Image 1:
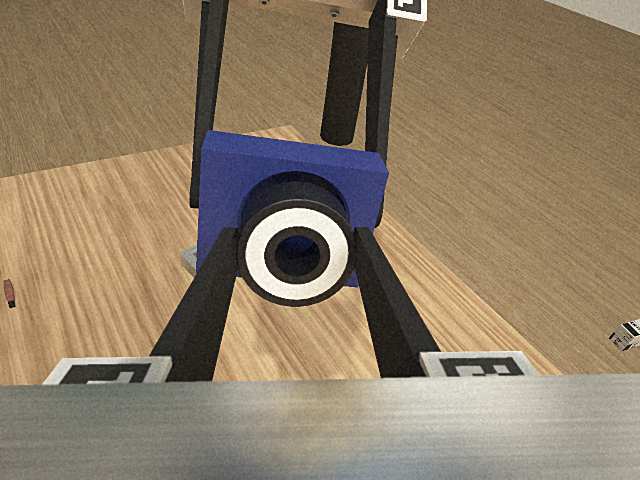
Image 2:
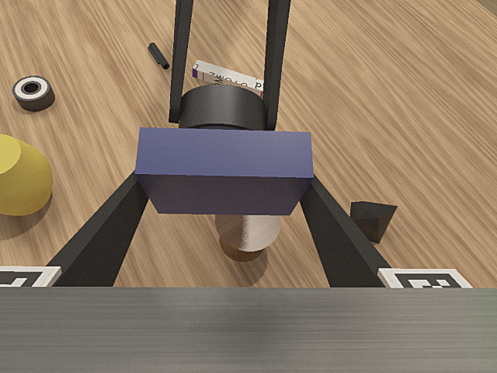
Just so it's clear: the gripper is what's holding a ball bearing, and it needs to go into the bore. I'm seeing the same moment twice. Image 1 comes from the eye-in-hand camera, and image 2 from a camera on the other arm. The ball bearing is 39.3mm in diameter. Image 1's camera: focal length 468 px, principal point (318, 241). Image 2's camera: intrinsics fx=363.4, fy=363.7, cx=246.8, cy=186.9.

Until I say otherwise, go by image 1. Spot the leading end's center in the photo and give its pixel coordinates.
(295, 233)
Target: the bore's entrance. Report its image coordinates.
(294, 223)
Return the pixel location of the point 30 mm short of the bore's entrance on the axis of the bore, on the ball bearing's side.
(298, 270)
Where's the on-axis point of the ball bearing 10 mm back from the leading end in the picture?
(296, 246)
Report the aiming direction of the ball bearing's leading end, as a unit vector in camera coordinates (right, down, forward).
[-0.08, -0.43, 0.90]
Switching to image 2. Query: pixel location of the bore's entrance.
(221, 156)
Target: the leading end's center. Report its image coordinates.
(221, 141)
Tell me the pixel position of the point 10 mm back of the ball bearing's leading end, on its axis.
(222, 120)
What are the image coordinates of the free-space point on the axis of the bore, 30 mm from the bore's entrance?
(222, 99)
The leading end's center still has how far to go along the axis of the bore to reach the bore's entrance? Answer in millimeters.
7.7 mm
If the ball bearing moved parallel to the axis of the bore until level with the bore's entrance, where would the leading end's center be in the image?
(221, 156)
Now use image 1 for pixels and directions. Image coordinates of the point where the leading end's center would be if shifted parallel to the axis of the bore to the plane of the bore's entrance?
(294, 223)
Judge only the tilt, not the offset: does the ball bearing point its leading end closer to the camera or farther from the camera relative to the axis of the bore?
farther
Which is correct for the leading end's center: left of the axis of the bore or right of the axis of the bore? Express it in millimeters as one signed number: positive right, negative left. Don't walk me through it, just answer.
0.1
